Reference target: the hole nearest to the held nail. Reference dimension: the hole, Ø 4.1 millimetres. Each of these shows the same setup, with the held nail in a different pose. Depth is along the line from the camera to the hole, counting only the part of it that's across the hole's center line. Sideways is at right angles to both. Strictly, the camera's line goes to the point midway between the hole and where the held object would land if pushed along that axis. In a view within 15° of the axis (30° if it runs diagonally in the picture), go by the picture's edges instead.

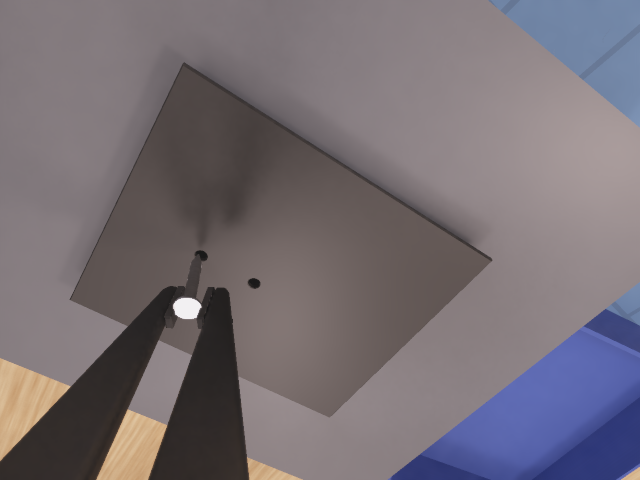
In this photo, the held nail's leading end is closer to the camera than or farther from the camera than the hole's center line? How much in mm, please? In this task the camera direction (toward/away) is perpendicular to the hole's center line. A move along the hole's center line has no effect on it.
1.5 mm closer
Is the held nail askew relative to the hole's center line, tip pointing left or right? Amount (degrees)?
7 degrees left
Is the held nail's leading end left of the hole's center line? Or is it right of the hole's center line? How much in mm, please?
0.9 mm left
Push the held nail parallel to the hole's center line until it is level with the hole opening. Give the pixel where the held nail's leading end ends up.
(199, 251)

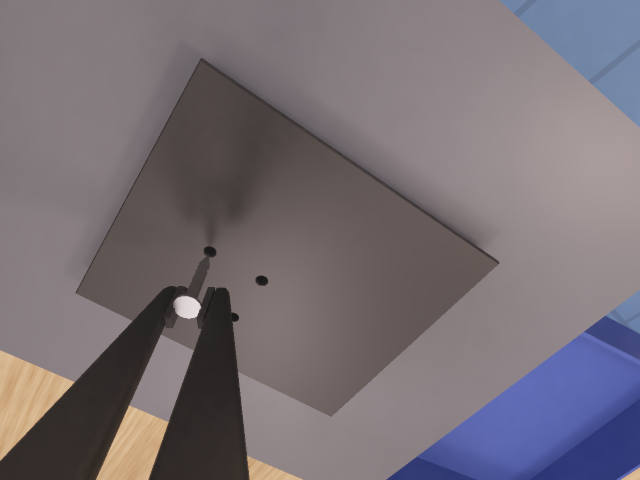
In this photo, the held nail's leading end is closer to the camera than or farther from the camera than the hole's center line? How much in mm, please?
0.0 mm
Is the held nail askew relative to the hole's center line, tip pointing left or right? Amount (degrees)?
0 degrees
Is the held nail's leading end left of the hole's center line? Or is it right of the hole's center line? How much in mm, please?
0.0 mm
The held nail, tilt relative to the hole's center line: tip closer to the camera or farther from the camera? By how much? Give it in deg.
0 degrees
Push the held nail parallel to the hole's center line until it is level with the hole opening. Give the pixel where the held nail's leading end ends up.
(209, 252)

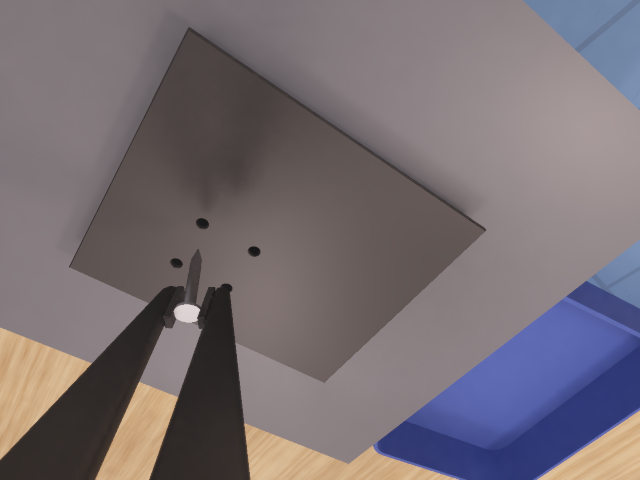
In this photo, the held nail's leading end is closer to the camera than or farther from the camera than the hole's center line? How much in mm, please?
3.3 mm farther
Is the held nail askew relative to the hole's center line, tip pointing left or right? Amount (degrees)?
7 degrees left
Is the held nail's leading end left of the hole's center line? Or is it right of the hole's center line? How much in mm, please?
1.7 mm right
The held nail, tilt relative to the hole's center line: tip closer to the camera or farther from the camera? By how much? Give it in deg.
5 degrees closer
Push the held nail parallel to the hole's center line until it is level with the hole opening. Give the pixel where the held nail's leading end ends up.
(204, 233)

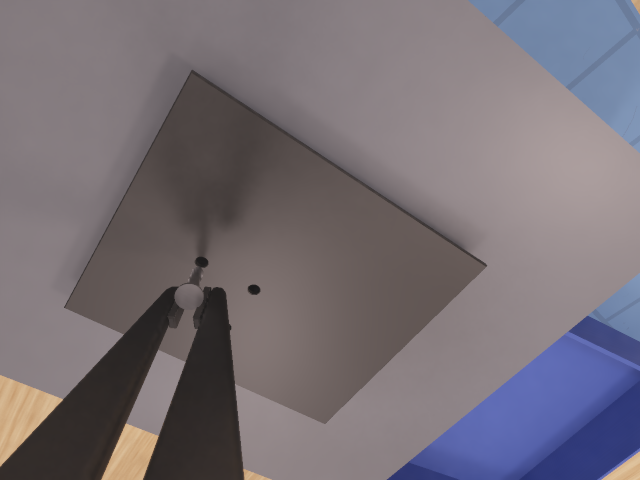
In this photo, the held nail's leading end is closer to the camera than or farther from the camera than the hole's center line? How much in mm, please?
1.6 mm farther
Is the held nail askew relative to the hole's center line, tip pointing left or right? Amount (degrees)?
0 degrees
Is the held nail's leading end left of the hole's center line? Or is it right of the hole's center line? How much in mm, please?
0.1 mm left
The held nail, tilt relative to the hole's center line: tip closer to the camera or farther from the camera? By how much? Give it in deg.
16 degrees farther
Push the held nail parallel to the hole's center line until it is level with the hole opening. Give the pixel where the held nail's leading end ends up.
(199, 266)
